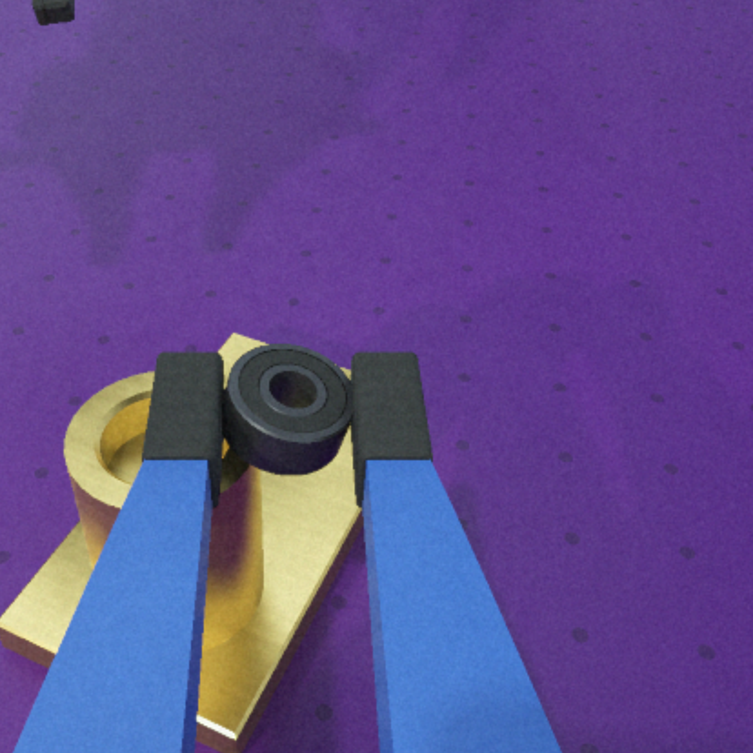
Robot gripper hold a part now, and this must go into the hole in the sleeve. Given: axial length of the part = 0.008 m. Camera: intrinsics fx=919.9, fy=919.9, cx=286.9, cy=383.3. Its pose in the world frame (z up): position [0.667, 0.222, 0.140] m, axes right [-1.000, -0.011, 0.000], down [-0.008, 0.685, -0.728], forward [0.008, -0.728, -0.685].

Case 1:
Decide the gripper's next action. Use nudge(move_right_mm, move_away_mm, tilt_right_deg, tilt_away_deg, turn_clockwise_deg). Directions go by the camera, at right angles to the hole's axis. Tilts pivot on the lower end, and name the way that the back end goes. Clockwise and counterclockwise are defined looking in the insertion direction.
nudge(-16.9, 2.8, -12, 5, 0)
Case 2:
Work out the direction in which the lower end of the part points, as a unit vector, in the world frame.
[0.22, -0.06, -0.97]
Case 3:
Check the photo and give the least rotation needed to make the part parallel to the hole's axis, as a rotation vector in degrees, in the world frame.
[4, 13, 0]
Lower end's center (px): (281, 424)
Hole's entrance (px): (162, 435)
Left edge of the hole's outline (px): (99, 440)
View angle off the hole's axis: 44 degrees
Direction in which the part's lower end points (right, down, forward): [-0.22, 0.66, 0.72]
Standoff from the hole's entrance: 3 mm
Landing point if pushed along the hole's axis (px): (281, 440)
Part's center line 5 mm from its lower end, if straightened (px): (281, 399)
